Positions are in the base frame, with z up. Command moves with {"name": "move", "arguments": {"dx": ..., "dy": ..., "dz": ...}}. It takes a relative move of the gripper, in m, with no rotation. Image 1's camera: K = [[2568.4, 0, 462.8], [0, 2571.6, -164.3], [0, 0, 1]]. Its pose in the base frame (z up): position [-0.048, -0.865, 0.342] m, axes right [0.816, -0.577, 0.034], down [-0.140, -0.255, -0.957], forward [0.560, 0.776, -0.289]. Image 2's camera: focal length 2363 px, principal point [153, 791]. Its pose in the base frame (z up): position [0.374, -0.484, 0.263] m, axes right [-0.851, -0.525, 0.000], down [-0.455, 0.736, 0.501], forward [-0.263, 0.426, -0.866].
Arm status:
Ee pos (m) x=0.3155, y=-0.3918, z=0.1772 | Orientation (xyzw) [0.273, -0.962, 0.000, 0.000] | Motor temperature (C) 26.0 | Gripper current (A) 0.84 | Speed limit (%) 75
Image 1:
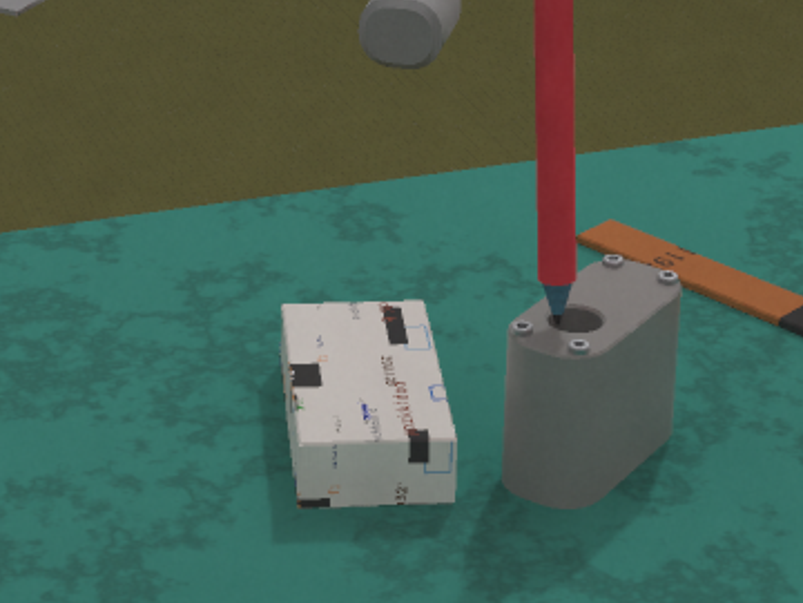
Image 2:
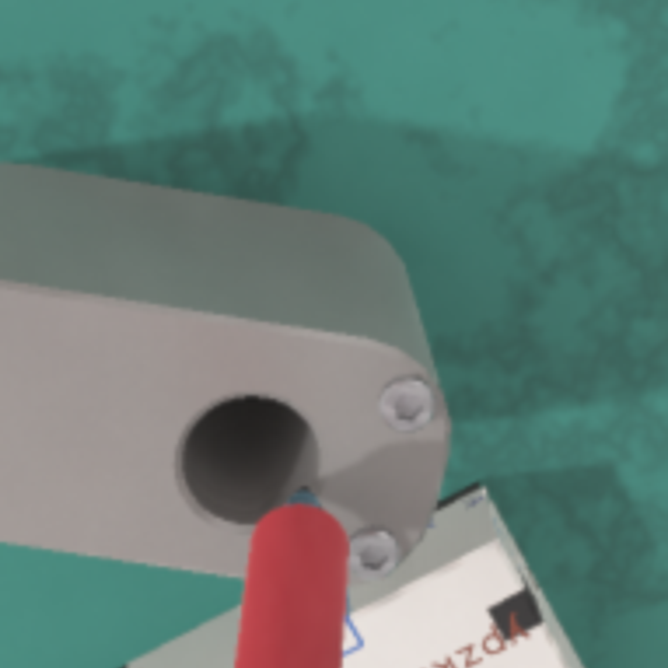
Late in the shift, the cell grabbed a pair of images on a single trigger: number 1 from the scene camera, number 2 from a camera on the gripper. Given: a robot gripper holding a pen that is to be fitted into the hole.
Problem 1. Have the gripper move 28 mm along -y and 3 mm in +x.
{"name": "move", "arguments": {"dx": 0.0030, "dy": -0.0280, "dz": 0.0000}}

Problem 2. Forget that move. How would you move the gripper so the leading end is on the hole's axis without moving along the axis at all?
{"name": "move", "arguments": {"dx": 0.0060, "dy": 0.0006, "dz": 0.0000}}
